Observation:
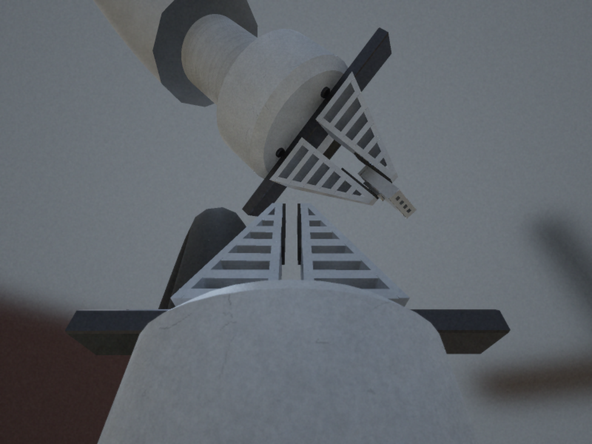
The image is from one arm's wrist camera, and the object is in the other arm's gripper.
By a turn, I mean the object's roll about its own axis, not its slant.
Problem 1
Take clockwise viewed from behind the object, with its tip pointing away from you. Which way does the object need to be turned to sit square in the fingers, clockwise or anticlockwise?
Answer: clockwise

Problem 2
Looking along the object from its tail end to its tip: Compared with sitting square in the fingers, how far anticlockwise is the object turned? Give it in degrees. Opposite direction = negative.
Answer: +4.8

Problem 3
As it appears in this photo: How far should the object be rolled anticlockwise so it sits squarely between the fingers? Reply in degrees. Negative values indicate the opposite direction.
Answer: +4.8
